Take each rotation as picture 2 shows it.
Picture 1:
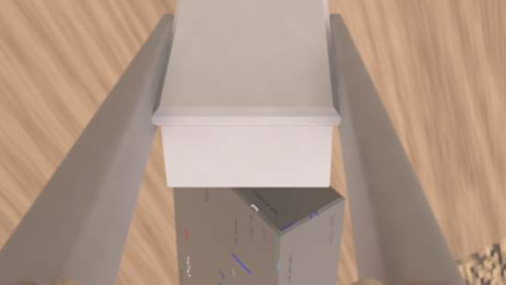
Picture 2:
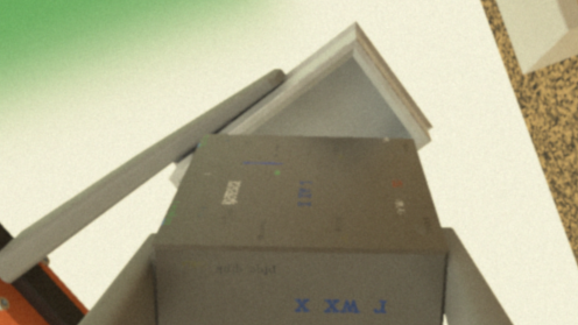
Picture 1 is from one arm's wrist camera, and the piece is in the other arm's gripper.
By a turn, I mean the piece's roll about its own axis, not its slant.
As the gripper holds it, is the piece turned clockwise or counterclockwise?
clockwise
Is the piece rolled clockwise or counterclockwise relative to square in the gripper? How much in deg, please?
2° clockwise
